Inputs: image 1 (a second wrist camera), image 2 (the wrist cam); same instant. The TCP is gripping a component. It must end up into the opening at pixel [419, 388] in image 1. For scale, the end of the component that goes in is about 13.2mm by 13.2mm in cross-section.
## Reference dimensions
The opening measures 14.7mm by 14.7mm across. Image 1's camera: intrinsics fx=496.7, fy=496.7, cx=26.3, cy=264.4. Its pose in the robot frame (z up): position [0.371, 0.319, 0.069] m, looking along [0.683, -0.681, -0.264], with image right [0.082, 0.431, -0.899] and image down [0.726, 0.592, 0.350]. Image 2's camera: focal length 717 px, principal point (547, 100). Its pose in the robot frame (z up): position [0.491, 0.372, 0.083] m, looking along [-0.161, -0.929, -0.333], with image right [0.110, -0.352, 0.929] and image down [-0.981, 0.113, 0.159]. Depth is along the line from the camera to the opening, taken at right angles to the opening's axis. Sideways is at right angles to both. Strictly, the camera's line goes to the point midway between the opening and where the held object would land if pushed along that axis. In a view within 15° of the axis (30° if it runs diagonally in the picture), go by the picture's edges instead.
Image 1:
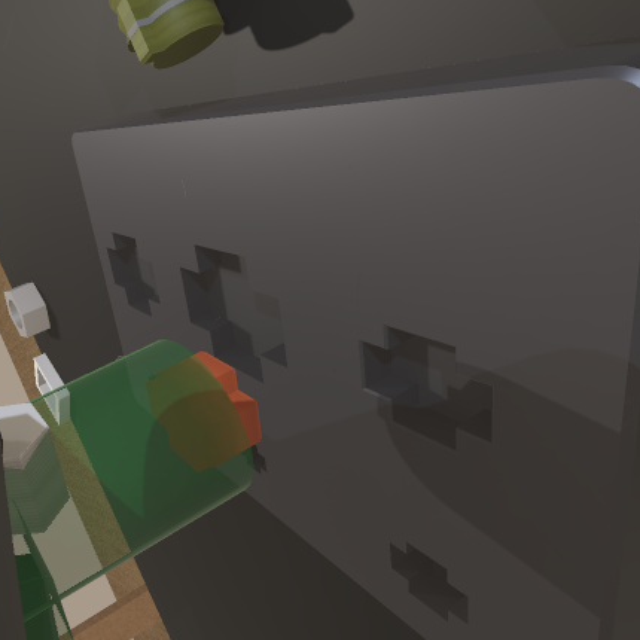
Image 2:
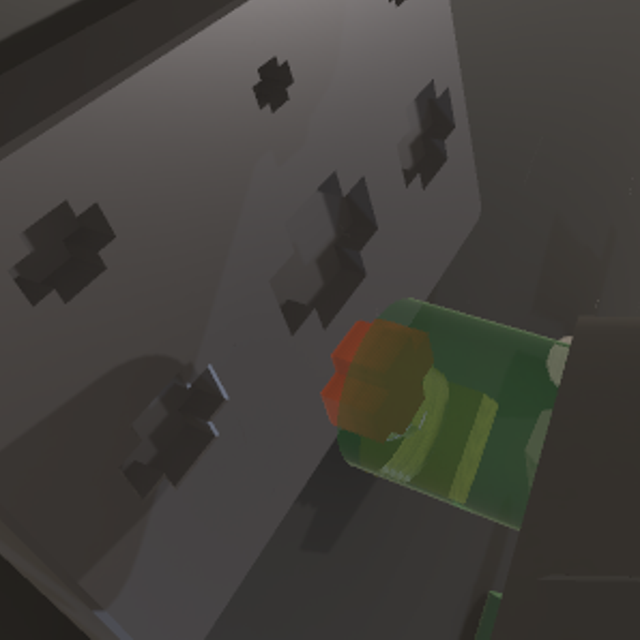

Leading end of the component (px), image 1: (225, 397)
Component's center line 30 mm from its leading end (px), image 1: (39, 495)
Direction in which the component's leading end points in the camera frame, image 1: [0.90, -0.35, 0.26]
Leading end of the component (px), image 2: (353, 368)
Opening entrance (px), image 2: (178, 431)
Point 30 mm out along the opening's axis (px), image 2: (374, 512)
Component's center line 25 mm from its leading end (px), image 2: (519, 424)
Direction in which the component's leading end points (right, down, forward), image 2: [-0.93, -0.16, 0.33]
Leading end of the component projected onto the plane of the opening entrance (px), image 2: (255, 335)
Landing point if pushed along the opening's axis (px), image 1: (313, 350)
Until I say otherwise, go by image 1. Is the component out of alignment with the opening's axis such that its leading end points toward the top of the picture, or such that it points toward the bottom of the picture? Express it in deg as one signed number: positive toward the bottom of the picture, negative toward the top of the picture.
0
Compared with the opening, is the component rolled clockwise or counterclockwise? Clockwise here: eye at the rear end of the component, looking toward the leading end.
Clockwise
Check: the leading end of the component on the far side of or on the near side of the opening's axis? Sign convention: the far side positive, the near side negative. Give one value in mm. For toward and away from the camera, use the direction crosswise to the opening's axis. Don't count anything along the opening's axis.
11.0
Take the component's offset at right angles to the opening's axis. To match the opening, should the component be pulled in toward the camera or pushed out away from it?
Pulled in
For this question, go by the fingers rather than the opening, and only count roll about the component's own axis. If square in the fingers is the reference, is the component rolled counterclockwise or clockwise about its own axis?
Counterclockwise
